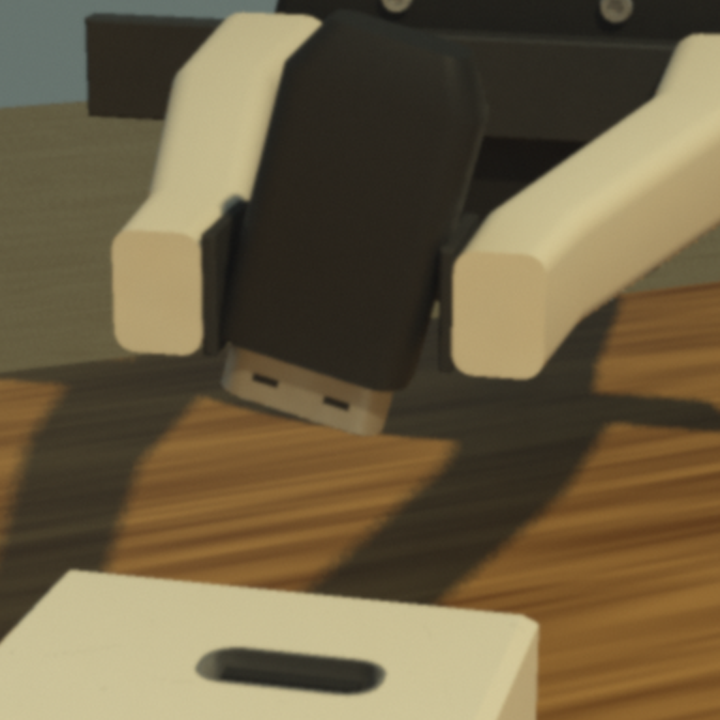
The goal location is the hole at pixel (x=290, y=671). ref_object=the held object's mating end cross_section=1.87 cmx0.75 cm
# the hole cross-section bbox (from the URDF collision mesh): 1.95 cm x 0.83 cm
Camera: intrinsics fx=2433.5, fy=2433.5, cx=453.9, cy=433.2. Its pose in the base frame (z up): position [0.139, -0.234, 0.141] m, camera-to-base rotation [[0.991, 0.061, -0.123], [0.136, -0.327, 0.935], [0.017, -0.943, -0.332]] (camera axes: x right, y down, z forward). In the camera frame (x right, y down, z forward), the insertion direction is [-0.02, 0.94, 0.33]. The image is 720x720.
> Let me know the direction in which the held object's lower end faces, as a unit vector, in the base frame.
[-0.25, 0.01, -0.97]
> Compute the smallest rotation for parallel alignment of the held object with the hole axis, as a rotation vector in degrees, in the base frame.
[0, -15, 0]
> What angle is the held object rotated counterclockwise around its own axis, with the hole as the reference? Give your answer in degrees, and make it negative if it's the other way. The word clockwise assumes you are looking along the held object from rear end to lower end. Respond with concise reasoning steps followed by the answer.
Across its lower end, its midline runs from (223, 380) to (381, 431)
Matched to the hole, that would run from (223, 379) to (380, 432)
So it's rolled about 2° counterclockwise
Final answer: 2
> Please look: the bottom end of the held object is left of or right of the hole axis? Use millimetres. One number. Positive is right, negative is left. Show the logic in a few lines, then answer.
Lower end at (302, 405), hole at (290, 671)
Gap along the axis ≈ 23.4 mm
Pushed straight in, it lands at (302, 599)
Its miss has a component of 12.4 px right
Scale that way ≈ 9.05 px/mm
Offset = 12.4 / 9.05 = 1.4 mm
Final answer: 1.4
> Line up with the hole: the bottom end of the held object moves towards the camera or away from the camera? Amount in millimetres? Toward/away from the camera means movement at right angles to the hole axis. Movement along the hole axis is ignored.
19.2 mm towards
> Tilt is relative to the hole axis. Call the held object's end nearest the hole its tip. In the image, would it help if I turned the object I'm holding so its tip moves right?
Yes
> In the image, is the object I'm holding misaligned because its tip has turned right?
No
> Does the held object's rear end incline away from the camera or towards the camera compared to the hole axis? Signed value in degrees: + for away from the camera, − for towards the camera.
-3
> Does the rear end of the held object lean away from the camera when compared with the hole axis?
no
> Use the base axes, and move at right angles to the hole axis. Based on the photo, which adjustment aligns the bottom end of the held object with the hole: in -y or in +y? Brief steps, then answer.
Move right ≈ -1.4 mm, along [0.98, 0.20, 0.00]
Move away from the camera ≈ -19.2 mm, along [-0.20, 0.98, 0.00]
y: -1.4 × 0.2 + -19.2 × 0.98 = -19.1 mm
Final answer: -y
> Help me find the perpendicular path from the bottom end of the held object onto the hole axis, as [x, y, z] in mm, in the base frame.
[2.5, -19.1, 0.0]
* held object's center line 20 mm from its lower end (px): (346, 239)
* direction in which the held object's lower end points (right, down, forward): [-0.26, 0.90, 0.36]
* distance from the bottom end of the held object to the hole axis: 19.2 mm
